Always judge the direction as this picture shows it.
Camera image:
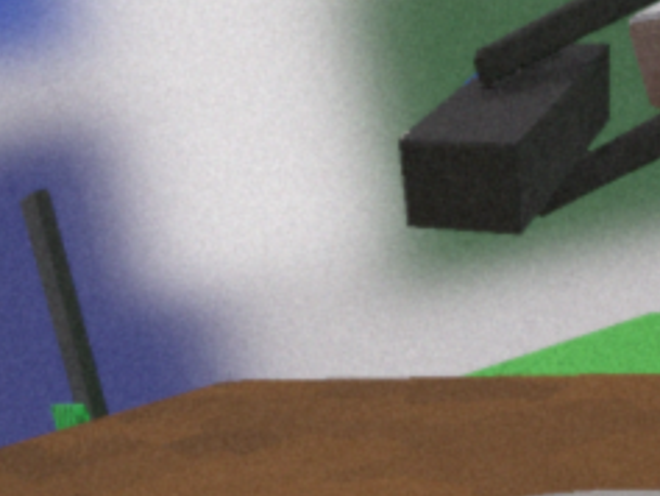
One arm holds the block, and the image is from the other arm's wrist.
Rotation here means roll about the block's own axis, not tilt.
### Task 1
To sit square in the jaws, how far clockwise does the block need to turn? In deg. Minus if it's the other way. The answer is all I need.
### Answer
-17
